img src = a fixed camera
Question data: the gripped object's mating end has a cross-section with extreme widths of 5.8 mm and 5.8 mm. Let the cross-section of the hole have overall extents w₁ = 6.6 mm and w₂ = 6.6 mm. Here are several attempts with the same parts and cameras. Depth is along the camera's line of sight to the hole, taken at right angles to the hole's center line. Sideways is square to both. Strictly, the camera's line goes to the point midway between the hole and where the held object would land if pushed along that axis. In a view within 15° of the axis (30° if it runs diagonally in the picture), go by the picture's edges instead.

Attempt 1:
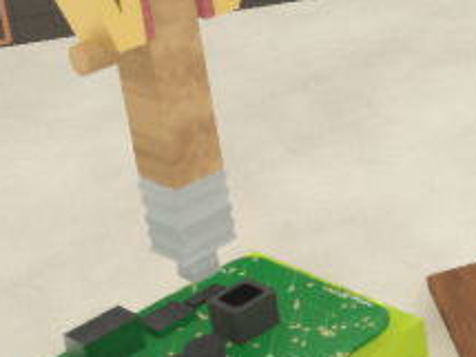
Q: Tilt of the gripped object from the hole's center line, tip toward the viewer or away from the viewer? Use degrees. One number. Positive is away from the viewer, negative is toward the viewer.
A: 0
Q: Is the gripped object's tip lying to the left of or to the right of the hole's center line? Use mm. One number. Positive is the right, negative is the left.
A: -6.3
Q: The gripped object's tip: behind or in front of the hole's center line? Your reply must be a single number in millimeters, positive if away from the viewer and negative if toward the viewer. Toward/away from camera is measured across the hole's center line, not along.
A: -0.2
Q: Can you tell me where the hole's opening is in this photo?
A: (241, 295)
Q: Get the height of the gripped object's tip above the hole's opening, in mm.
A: 6.7 mm

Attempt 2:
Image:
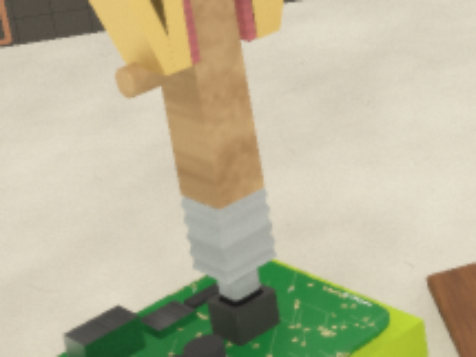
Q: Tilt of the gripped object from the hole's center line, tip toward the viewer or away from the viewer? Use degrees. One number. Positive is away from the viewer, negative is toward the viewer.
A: 0
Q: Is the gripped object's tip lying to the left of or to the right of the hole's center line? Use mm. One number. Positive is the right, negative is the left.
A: 0.0
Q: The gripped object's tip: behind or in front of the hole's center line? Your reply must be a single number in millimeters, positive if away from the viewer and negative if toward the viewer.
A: 0.0
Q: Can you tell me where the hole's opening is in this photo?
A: (241, 295)
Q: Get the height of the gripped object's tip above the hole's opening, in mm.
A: 1.1 mm

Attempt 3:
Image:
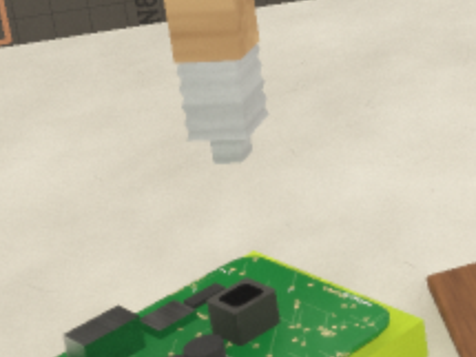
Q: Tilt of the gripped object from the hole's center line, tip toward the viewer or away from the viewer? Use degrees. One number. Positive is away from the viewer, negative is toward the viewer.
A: -1
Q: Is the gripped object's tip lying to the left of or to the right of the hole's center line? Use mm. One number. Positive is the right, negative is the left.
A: 2.7
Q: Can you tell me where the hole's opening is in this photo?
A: (241, 295)
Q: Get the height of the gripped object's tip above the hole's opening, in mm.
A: 27.7 mm

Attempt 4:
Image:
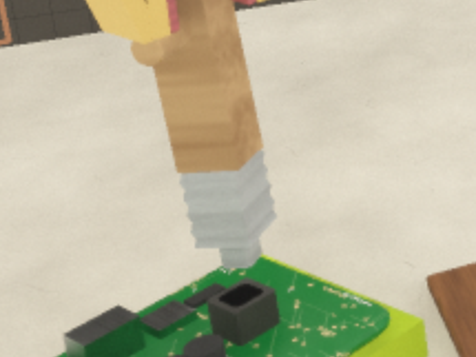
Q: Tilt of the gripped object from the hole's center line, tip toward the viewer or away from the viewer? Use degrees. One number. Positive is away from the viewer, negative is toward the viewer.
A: -2
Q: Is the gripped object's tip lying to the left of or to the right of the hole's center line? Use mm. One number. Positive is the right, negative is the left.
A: 1.4
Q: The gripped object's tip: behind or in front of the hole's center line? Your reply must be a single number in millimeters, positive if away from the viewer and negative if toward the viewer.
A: -2.2
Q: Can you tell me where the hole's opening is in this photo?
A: (241, 295)
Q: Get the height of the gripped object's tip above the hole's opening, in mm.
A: 7.8 mm

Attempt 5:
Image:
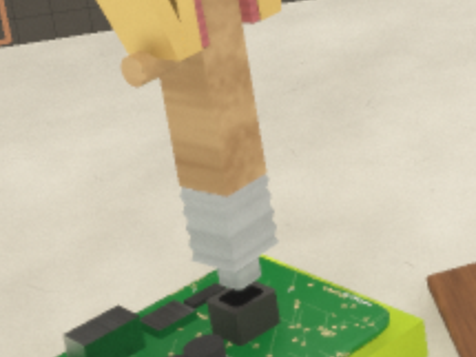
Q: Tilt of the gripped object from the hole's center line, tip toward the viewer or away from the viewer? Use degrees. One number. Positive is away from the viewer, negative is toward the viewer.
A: 0
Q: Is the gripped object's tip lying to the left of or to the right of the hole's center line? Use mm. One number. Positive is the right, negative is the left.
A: 0.4
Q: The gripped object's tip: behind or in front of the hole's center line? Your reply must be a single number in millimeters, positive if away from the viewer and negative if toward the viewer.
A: -2.0
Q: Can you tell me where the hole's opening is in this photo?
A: (241, 295)
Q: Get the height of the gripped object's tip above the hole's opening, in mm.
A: 4.1 mm

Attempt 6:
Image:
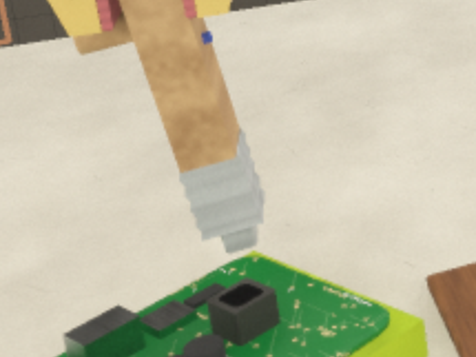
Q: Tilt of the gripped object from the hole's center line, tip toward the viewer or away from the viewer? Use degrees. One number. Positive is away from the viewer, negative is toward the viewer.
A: 4
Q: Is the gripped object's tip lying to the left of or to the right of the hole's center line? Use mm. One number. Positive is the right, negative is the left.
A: 1.8
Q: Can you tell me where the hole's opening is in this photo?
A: (241, 295)
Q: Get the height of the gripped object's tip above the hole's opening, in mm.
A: 10.8 mm

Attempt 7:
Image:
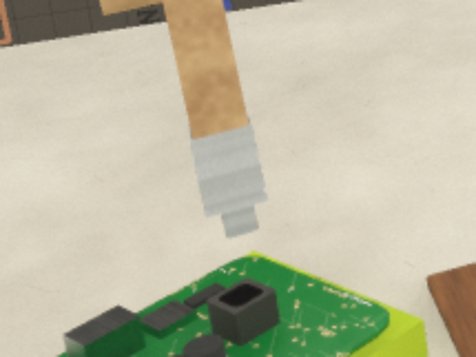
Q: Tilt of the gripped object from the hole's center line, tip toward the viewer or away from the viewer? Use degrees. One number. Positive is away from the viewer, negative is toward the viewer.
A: -7
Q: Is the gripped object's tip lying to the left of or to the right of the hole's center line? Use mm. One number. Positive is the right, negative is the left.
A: 2.0
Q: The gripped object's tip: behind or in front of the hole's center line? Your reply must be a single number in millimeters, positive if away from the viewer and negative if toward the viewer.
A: -3.2
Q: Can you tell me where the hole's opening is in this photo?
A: (241, 295)
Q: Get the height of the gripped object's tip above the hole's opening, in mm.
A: 14.4 mm

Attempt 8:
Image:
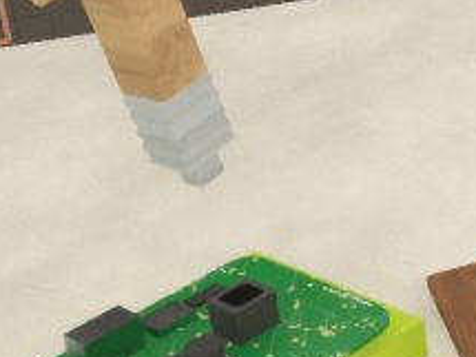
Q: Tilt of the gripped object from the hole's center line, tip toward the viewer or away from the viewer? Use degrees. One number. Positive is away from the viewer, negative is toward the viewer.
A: 6
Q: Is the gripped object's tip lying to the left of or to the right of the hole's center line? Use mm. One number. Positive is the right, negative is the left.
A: -2.6
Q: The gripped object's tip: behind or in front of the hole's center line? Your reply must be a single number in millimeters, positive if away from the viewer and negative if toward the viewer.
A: -1.9
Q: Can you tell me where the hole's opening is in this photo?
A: (241, 295)
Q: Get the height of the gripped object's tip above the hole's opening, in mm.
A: 25.9 mm
